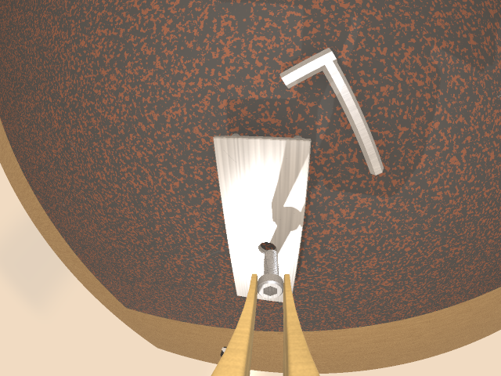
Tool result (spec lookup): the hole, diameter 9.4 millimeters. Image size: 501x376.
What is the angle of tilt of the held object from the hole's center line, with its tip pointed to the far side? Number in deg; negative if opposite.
11

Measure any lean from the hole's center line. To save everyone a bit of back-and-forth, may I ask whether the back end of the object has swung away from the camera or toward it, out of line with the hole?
Toward

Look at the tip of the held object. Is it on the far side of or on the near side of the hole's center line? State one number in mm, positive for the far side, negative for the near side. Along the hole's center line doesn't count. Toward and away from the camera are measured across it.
3

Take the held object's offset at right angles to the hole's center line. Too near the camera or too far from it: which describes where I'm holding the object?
Too far from it.

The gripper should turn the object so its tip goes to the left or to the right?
So the tip goes to the right.

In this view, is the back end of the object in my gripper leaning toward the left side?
No

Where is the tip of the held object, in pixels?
(271, 254)

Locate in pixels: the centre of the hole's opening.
(267, 248)

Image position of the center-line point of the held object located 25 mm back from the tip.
(270, 286)

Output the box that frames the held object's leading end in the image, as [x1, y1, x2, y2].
[264, 249, 277, 259]

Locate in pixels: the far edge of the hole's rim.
(266, 254)

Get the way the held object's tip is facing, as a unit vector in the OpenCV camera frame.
[0.09, -0.36, 0.93]

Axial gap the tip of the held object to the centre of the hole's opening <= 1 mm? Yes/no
yes

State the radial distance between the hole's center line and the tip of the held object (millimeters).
4 mm
